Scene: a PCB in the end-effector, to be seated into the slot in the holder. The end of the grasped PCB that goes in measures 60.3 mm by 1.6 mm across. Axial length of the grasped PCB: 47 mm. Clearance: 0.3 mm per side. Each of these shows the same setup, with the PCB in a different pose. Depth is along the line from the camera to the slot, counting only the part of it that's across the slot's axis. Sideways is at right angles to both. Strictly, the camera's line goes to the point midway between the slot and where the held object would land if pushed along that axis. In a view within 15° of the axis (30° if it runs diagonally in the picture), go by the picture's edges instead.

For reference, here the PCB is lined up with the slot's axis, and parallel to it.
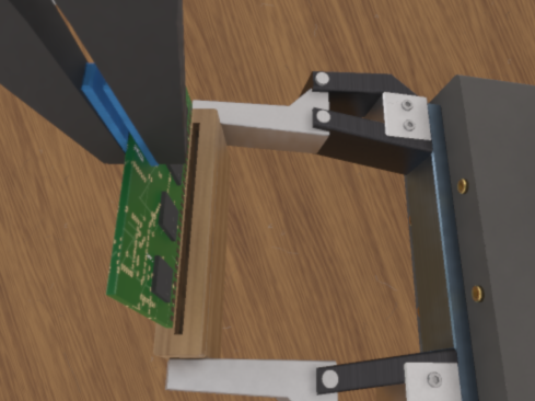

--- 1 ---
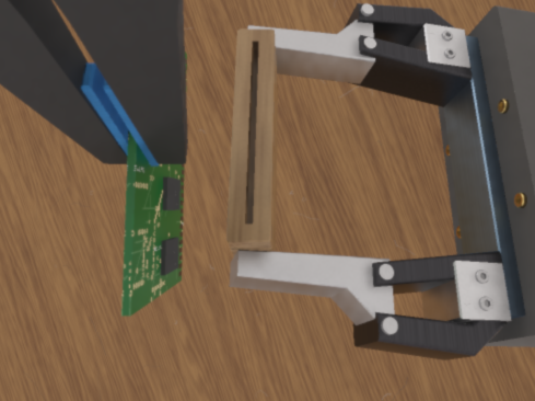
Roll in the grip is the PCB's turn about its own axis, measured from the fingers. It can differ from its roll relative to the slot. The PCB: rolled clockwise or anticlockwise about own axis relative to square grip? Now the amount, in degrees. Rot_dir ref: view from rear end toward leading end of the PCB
0 deg

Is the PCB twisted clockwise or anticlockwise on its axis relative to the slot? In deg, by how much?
0 deg

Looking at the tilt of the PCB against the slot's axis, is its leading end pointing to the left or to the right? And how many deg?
Right, 5 deg

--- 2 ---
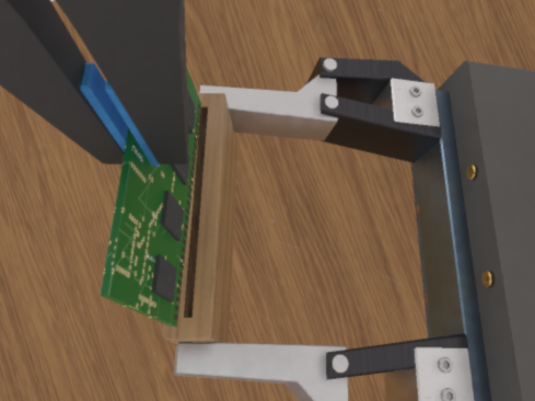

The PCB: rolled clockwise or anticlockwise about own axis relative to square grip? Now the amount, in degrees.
Clockwise, 2 deg

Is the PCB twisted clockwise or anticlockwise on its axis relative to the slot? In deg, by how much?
Clockwise, 2 deg

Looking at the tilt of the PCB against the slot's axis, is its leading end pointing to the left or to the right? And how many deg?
Right, 2 deg

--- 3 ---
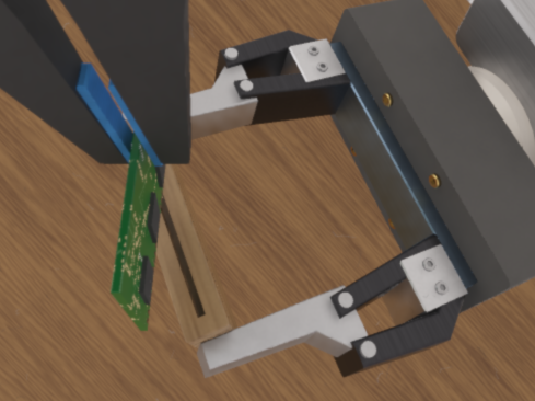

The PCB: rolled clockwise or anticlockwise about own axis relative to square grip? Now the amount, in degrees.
0 deg

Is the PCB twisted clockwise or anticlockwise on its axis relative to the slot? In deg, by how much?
Clockwise, 24 deg

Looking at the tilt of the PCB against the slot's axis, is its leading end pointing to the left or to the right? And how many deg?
Left, 8 deg
